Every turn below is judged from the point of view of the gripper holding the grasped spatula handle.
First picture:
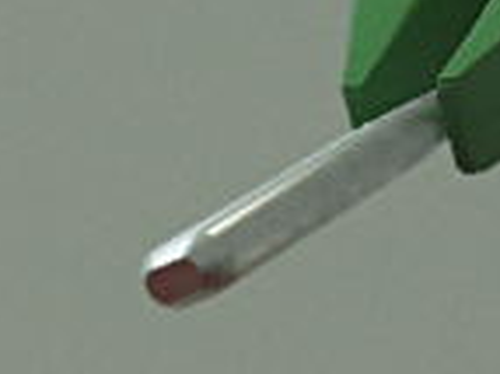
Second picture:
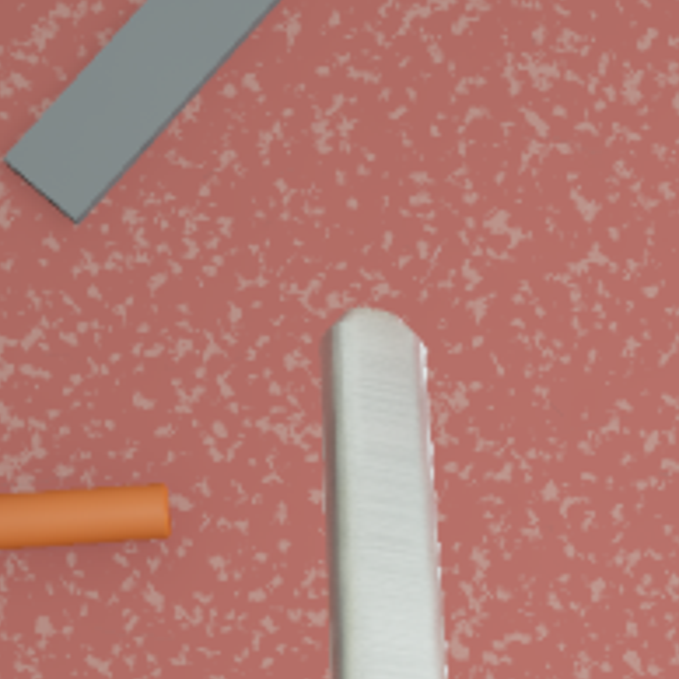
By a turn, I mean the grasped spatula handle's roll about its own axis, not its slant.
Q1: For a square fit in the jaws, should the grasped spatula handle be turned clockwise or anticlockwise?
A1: anticlockwise
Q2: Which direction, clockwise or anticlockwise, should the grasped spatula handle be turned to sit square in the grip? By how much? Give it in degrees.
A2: 20° anticlockwise
